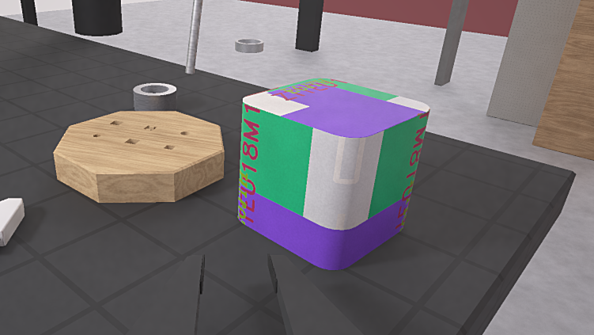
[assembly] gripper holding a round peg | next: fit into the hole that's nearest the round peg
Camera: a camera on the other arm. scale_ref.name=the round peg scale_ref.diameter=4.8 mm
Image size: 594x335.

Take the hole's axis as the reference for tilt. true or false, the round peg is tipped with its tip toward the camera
true
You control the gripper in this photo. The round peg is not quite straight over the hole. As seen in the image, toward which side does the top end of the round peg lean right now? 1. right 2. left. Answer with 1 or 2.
1
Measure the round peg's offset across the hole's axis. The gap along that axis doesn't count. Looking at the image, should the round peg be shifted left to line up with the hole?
Yes
